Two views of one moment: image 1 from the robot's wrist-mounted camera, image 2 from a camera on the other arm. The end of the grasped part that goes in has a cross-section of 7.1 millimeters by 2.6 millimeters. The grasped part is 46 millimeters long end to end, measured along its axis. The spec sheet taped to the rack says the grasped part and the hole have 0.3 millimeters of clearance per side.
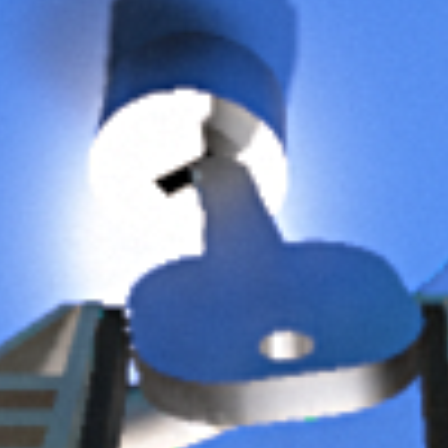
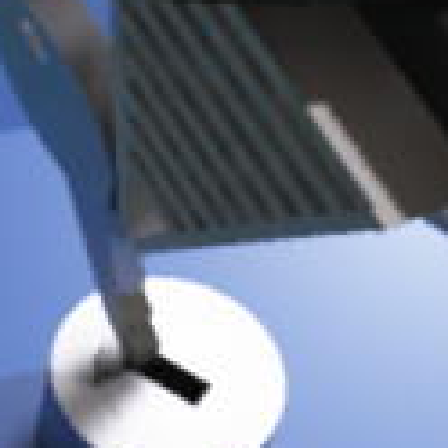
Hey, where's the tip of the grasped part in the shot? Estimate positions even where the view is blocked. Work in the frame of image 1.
(210, 167)
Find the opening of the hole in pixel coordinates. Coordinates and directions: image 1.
(187, 174)
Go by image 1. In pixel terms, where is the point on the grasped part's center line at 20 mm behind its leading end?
(241, 247)
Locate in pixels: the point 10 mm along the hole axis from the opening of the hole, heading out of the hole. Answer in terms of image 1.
(181, 234)
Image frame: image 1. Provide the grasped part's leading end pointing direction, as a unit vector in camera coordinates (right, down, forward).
[-0.09, -0.46, 0.88]
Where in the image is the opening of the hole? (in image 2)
(167, 374)
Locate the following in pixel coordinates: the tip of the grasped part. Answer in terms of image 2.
(141, 353)
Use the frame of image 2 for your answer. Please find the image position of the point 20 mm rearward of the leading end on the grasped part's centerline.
(102, 208)
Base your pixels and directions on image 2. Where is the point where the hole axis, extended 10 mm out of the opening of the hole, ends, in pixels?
(186, 310)
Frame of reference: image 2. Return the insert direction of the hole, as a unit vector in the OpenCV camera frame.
[-0.06, 0.58, 0.81]
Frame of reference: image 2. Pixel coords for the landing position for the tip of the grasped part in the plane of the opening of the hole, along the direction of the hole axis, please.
(140, 357)
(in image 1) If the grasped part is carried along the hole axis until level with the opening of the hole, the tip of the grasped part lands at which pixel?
(210, 163)
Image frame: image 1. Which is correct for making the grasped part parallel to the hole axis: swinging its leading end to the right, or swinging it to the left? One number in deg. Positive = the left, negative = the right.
-9.4
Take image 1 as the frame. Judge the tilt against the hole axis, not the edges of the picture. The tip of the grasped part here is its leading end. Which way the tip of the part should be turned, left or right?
It should be turned to the right.
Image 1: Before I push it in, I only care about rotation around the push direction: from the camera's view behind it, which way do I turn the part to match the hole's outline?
Counterclockwise
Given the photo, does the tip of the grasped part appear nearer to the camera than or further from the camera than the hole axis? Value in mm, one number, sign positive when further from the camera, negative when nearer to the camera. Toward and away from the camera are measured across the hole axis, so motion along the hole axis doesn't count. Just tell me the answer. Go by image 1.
-1.7
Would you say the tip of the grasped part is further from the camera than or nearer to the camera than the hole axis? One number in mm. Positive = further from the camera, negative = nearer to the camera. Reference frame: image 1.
-1.7
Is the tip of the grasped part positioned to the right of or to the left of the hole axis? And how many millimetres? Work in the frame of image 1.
2.3 mm right
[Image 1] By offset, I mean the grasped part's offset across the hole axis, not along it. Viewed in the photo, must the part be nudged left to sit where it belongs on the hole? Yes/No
Yes
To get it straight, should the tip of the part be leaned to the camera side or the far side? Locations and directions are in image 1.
Lean it 15.6° to the camera side.
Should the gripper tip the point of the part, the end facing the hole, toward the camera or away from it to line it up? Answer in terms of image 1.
Toward the camera
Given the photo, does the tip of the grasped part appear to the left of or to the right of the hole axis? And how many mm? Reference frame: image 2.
2.7 mm left
